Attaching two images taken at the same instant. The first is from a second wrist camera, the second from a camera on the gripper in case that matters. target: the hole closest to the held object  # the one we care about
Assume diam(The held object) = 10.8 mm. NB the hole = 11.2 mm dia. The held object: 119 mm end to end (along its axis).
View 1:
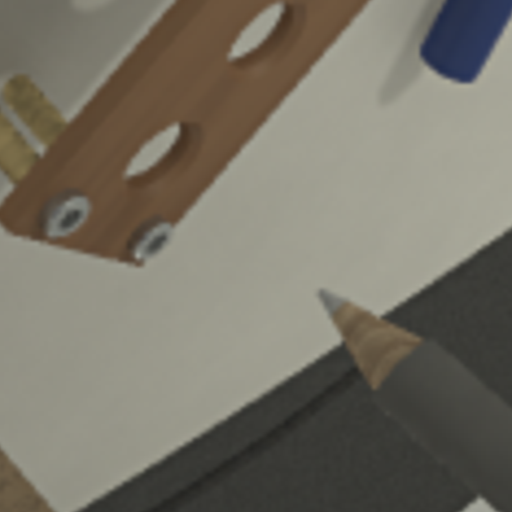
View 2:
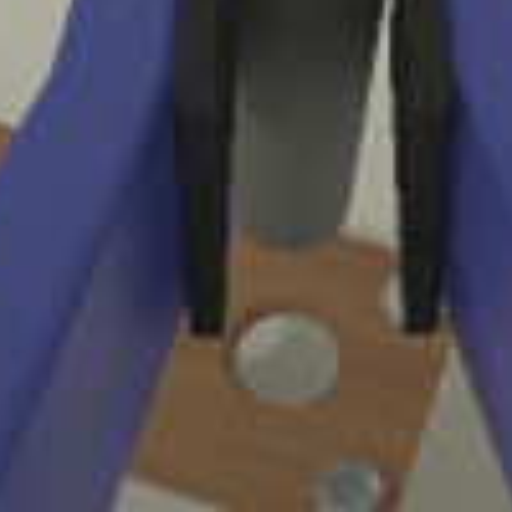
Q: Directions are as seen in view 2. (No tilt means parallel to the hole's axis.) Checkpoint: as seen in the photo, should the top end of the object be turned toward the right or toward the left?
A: left
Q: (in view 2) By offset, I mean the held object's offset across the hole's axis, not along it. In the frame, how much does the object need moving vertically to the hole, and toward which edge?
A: 5.0 mm, toward the bottom edge
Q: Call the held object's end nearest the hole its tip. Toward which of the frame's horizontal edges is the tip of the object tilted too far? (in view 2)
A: Toward the bottom edge
